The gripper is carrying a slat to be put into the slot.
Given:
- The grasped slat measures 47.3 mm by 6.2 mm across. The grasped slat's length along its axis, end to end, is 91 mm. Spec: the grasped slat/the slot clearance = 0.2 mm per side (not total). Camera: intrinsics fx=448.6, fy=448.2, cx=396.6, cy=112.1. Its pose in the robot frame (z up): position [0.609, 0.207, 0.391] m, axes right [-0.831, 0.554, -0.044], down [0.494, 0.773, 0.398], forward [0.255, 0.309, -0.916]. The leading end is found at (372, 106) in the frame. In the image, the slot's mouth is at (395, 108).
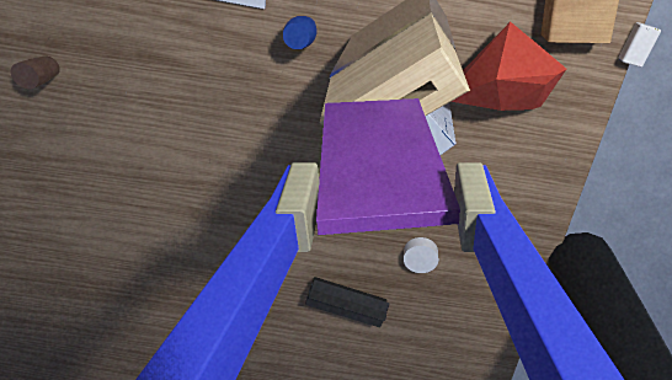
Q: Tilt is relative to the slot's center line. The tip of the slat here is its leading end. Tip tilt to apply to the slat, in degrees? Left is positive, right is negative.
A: -5°

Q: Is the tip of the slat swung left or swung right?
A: It's swung left.

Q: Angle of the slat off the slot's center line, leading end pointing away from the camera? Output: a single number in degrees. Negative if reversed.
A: 3

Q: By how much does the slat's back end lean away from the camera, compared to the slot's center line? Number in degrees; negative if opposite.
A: -3

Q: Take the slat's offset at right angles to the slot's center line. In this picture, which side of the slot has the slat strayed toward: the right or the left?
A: It has strayed toward the left.

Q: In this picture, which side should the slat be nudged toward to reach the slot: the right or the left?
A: It should be nudged toward the right.

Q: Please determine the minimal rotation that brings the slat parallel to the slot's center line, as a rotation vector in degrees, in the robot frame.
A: [0, 6, -1]

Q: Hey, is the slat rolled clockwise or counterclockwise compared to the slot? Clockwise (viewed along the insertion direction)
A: clockwise

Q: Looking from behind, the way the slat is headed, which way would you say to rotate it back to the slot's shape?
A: Counterclockwise.

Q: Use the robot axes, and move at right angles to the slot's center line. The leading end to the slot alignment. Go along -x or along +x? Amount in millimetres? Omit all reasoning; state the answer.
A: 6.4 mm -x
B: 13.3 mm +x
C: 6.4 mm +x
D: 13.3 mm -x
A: A

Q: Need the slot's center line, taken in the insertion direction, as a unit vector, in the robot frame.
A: [0.00, -0.12, -0.99]

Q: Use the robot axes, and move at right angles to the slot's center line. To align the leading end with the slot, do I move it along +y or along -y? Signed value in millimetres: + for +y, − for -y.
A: 11.9

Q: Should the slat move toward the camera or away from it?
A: away

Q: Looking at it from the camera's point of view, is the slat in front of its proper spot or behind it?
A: front
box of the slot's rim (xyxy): [355, 81, 436, 134]
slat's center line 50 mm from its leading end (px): (380, 157)
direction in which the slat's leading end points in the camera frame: [-0.11, -0.43, 0.89]
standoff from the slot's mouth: 8.5 mm
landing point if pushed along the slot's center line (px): (372, 98)
